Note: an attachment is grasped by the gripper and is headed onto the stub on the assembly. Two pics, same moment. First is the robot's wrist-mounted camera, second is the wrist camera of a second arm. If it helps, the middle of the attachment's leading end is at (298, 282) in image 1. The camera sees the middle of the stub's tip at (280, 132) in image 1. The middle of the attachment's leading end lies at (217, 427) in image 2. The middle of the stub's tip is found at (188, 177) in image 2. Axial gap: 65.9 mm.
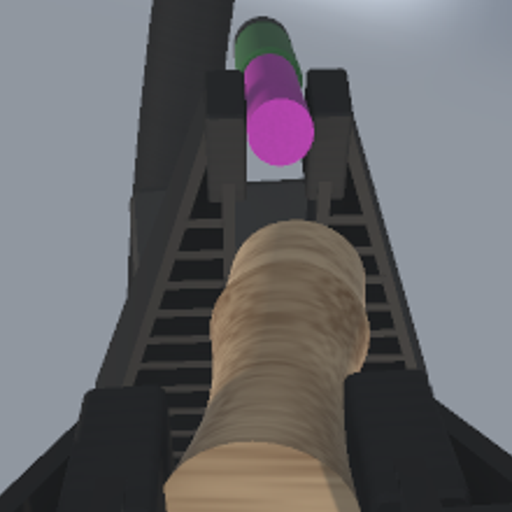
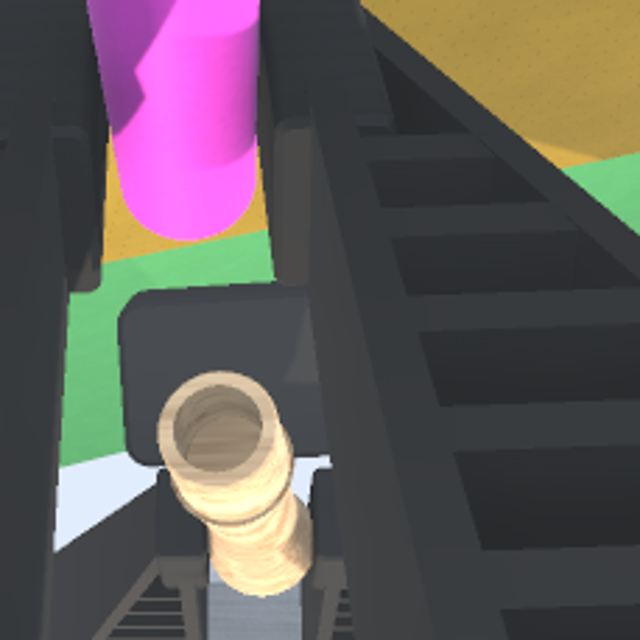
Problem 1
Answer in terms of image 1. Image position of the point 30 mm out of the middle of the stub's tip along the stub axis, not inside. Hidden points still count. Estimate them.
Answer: (290, 180)
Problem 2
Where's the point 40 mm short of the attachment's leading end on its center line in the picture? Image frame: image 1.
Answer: (263, 500)
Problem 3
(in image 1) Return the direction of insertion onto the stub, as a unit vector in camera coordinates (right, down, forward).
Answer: [-0.04, -0.47, 0.88]
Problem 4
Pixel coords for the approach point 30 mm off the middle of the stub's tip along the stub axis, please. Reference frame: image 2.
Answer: (198, 308)
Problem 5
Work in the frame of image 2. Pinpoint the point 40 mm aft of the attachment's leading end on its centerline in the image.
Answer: (259, 531)
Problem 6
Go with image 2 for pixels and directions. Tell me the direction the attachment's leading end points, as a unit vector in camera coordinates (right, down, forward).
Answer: [-0.18, -0.59, -0.78]
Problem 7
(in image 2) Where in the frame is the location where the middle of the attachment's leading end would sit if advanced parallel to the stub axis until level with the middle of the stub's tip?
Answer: (203, 200)
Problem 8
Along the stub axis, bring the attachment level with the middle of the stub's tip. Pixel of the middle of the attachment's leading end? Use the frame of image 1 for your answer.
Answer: (273, 145)
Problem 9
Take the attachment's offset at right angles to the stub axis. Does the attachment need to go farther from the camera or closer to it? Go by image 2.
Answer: Farther from the camera, by 2.2 mm.
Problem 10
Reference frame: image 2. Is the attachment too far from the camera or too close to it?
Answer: Too close to the camera, by 2.2 mm.
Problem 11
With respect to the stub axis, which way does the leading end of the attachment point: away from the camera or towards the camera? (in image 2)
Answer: Away
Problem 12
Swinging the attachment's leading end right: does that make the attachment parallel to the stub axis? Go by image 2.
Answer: Yes
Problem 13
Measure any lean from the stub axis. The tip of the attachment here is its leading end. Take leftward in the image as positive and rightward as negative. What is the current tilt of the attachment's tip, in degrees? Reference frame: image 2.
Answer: 7°
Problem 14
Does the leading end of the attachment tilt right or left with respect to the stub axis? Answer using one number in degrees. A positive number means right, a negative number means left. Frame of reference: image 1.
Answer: 8
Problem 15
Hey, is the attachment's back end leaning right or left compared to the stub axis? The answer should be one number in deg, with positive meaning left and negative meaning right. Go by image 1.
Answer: 8
